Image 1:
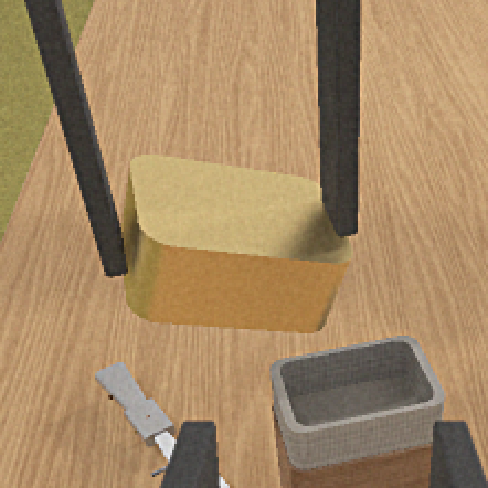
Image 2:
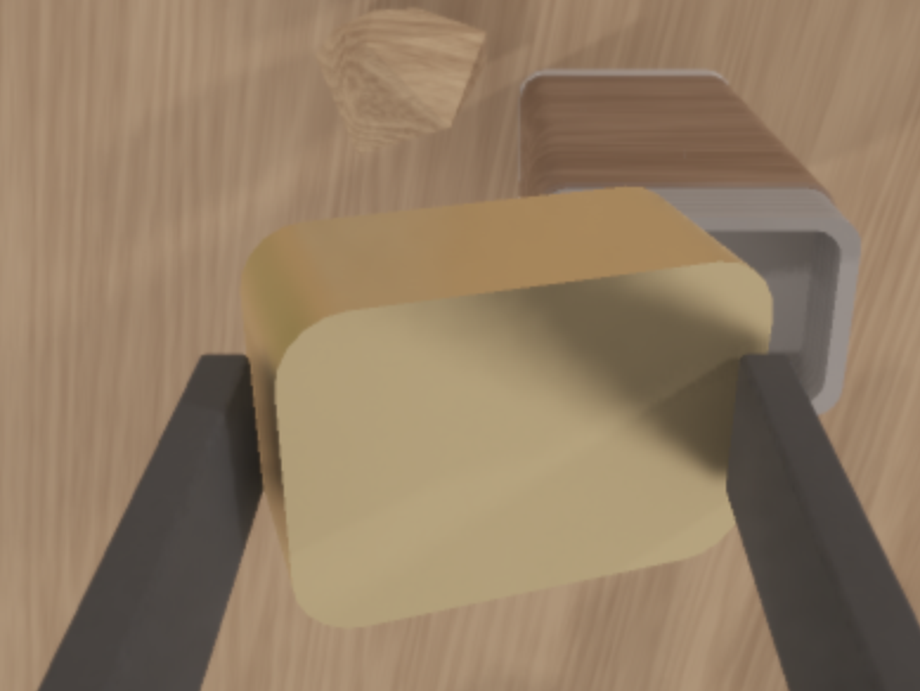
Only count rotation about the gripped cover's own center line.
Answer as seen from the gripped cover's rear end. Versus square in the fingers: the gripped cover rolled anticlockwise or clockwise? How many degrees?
clockwise, 1°
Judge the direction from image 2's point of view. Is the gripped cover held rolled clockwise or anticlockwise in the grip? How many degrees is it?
clockwise, 1°
